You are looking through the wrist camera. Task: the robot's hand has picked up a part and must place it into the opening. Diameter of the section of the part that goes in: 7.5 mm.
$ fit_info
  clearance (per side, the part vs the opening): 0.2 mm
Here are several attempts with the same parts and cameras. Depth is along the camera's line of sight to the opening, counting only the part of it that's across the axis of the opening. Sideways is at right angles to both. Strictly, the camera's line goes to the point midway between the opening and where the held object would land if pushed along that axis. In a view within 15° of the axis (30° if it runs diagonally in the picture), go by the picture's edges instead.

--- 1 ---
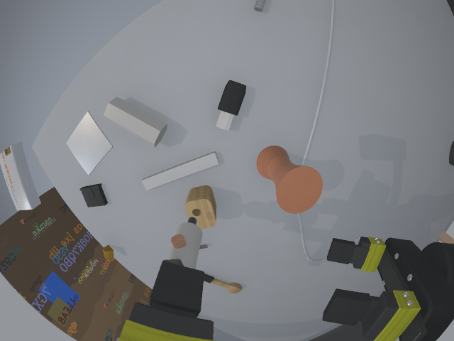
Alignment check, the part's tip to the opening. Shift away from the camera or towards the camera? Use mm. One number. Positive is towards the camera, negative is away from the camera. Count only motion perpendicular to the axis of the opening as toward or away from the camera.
-0.2
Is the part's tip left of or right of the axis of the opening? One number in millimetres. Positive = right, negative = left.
-2.2
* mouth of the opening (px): [196, 212]

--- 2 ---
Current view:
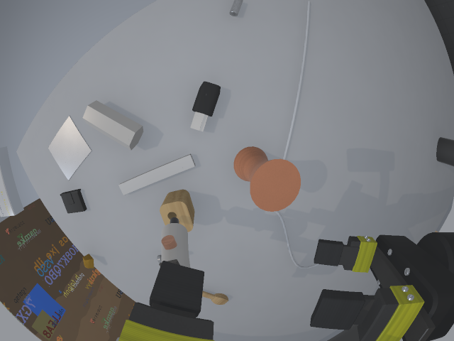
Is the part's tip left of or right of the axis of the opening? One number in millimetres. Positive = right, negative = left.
3.0
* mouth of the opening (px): [172, 216]

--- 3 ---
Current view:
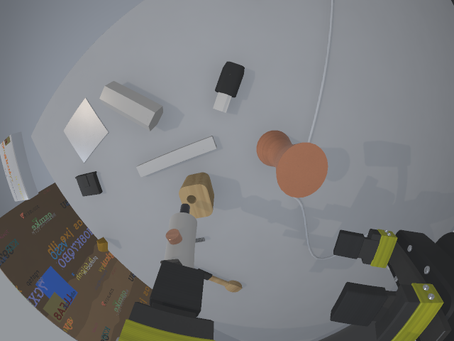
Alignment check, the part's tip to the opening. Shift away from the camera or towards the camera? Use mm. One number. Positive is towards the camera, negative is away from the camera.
2.5
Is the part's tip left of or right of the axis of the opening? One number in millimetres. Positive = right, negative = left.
-2.9
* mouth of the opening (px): [191, 199]

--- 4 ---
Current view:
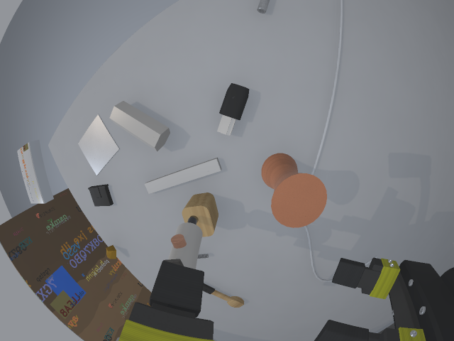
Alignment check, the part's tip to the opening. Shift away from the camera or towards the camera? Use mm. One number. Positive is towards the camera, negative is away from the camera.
-2.5
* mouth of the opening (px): [194, 219]

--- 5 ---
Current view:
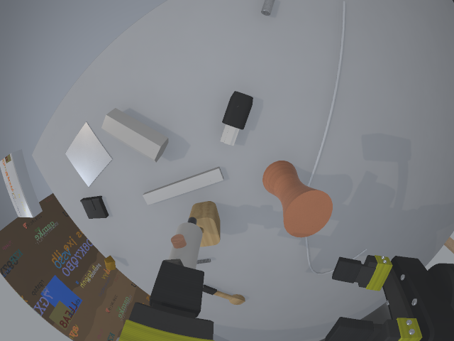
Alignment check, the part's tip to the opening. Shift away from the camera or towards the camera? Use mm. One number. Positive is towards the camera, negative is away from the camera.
-10.0
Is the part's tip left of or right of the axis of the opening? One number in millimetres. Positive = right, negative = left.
-7.7
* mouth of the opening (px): [199, 230]
